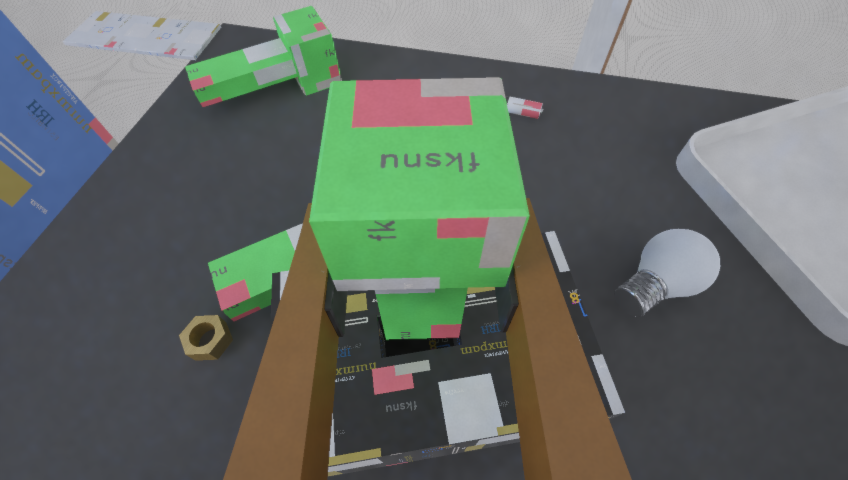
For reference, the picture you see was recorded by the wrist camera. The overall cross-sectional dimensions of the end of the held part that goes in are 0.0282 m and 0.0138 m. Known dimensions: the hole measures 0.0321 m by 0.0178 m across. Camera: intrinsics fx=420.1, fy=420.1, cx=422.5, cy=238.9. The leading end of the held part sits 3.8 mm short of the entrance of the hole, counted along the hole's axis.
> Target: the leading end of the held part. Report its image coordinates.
[422, 321]
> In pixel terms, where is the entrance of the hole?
[418, 329]
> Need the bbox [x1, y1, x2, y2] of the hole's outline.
[376, 303, 462, 358]
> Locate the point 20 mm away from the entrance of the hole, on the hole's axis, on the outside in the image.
[416, 310]
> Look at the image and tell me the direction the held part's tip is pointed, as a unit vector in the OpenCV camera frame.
[0.01, 0.55, 0.84]
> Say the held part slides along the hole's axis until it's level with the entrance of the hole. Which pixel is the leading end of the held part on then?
[422, 324]
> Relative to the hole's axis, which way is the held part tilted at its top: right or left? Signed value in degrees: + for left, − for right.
-1
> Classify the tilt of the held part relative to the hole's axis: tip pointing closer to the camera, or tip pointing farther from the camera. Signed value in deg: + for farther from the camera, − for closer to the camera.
-1
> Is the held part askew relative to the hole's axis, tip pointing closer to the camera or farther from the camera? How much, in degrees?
Closer, 1 degree
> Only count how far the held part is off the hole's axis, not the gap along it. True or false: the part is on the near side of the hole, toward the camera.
False
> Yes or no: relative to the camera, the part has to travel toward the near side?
Yes
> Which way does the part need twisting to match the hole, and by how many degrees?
Counterclockwise, 8°
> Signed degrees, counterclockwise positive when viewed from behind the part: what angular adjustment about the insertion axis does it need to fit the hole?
+8
